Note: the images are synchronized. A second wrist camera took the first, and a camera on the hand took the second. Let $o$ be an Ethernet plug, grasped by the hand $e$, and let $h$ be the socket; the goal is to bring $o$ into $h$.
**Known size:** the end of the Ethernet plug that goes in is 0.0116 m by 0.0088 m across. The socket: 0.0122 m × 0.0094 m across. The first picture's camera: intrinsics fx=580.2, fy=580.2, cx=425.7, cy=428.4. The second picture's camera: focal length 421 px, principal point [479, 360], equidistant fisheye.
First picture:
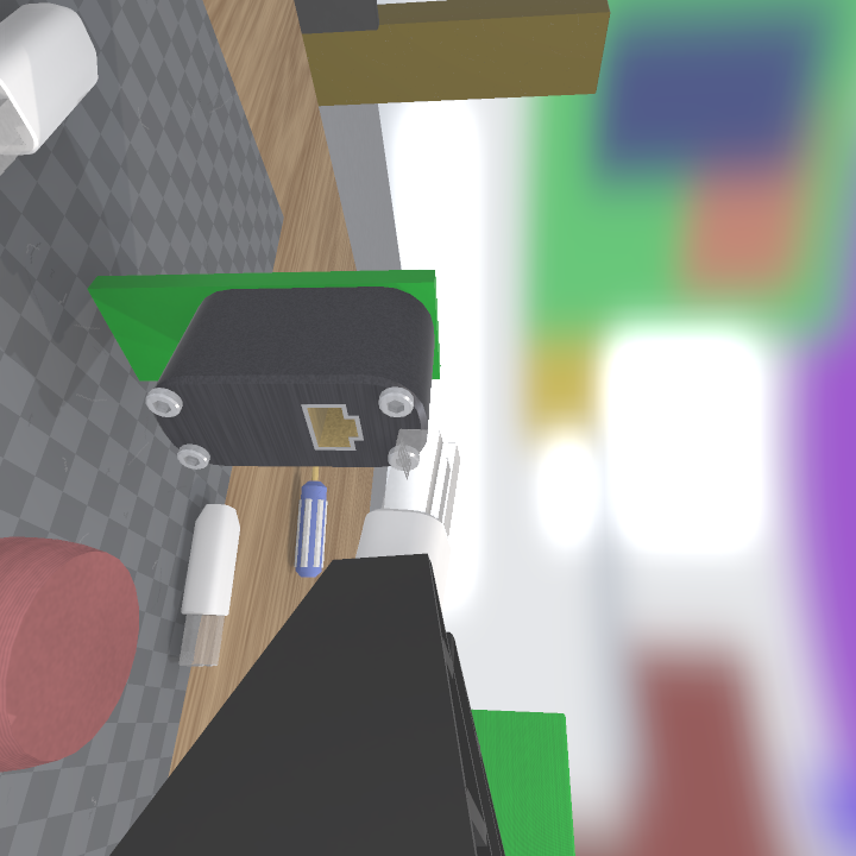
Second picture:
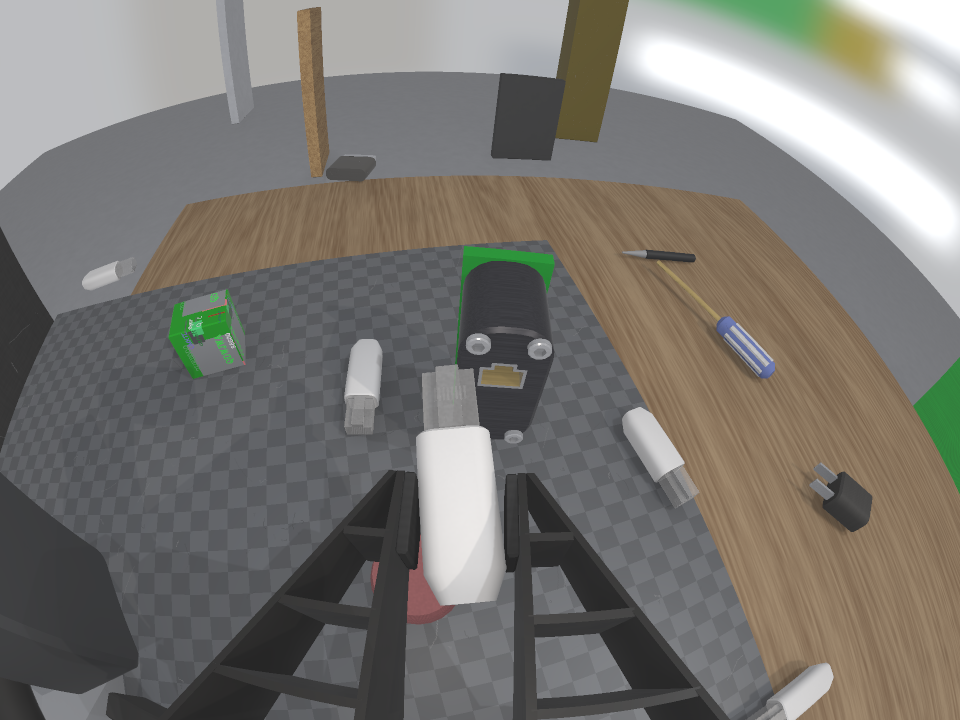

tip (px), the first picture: [426, 448]
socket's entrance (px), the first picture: [329, 428]
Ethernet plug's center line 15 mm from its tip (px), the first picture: [410, 531]
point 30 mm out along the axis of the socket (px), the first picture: [300, 553]
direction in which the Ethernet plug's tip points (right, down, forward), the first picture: [0.16, -0.82, 0.56]
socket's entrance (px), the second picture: [501, 378]
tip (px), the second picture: [448, 377]
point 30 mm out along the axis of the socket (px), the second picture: [502, 467]
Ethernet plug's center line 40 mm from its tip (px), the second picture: [463, 554]
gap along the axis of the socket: 19.0 mm
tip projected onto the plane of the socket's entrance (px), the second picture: [453, 320]
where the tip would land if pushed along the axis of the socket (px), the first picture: [432, 372]
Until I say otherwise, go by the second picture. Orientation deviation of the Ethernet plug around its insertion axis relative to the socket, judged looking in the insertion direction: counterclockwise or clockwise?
counterclockwise
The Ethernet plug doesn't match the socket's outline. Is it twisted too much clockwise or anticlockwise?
anticlockwise
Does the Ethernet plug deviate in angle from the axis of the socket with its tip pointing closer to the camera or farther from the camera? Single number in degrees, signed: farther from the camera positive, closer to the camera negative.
-7
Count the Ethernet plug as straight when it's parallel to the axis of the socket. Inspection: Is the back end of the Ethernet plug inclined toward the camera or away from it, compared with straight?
The back end is inclined 7° away from the camera.
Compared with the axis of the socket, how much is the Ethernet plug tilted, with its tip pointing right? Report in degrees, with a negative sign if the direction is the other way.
-7
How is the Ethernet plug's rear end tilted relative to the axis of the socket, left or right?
right
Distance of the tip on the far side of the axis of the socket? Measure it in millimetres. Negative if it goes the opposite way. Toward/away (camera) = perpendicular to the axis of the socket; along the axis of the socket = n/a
-23.4
